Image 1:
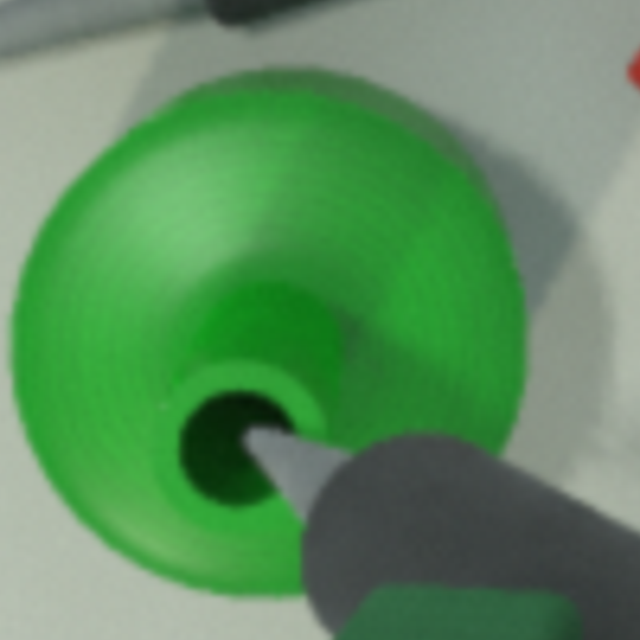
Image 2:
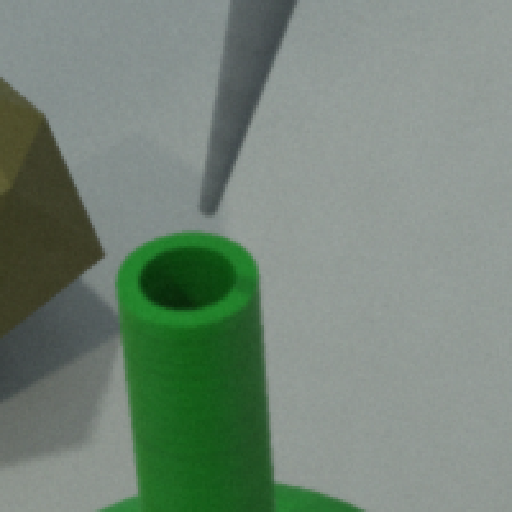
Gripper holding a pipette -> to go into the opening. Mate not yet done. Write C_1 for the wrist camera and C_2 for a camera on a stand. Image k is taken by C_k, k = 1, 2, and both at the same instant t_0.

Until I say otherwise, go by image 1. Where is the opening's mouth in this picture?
(238, 448)

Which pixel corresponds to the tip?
(258, 439)

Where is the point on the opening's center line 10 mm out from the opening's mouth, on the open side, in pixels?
(230, 473)

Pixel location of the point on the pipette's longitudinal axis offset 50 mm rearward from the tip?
(425, 556)

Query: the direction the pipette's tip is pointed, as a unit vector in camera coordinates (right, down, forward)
[-0.38, -0.02, 0.93]

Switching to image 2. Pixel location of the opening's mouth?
(187, 278)

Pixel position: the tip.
(207, 209)

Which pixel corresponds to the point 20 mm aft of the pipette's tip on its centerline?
(248, 55)

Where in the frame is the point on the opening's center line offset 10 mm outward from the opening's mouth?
(180, 200)

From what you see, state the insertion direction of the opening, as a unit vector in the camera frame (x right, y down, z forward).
[0.10, 0.76, 0.64]

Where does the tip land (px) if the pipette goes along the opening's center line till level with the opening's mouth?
(212, 267)

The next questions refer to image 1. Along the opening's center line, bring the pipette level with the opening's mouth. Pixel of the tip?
(263, 422)

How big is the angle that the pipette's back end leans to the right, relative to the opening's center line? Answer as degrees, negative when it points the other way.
15

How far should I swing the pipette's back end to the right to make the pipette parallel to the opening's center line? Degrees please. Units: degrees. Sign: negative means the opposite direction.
-15

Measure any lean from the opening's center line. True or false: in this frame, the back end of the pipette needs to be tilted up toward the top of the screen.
False

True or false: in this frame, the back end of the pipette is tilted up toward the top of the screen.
True

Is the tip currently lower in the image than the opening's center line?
no
